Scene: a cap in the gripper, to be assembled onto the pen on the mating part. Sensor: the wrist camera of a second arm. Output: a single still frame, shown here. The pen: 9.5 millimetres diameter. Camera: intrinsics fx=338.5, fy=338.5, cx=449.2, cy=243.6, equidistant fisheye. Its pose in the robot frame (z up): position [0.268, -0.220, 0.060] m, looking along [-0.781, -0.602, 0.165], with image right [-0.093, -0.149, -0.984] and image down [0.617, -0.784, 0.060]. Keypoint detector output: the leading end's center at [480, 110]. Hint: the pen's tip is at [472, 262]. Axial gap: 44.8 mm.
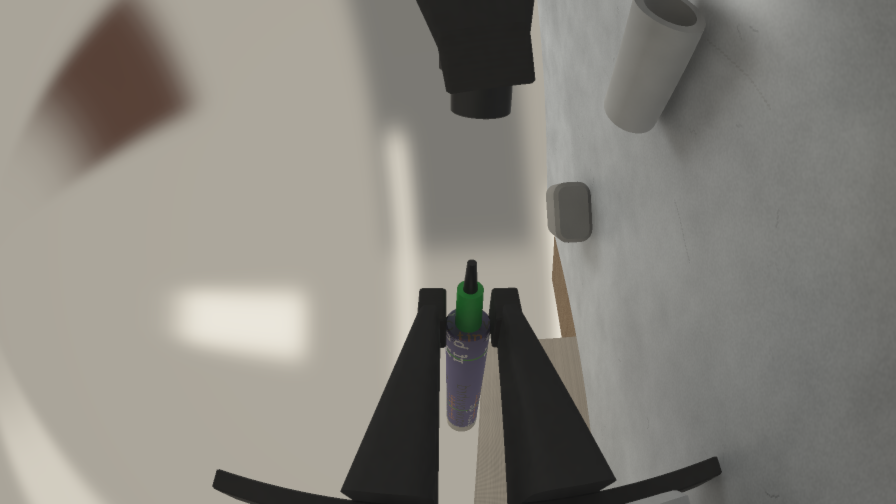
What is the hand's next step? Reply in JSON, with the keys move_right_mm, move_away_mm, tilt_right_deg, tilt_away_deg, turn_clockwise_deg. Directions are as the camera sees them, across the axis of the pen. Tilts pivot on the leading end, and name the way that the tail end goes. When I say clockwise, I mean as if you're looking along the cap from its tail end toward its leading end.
{"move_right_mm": -0.3, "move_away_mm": 0.0, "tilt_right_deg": 0, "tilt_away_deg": 0, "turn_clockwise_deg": 0}
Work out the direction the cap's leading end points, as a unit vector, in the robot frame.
[0.00, -0.99, 0.15]
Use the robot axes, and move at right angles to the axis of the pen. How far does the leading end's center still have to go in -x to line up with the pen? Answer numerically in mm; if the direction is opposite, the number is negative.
0.0
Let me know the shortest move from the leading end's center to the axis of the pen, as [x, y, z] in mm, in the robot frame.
[0.0, 0.1, 0.3]
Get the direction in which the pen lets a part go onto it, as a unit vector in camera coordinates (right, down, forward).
[0.00, 0.78, 0.62]
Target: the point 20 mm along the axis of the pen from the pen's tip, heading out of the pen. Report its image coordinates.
[475, 204]
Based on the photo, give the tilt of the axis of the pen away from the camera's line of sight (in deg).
48.6 deg
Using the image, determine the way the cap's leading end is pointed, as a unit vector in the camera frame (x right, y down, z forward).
[0.00, 0.78, 0.62]
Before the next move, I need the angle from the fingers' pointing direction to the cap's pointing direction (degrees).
10.1 deg
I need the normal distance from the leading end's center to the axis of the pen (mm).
0.3 mm
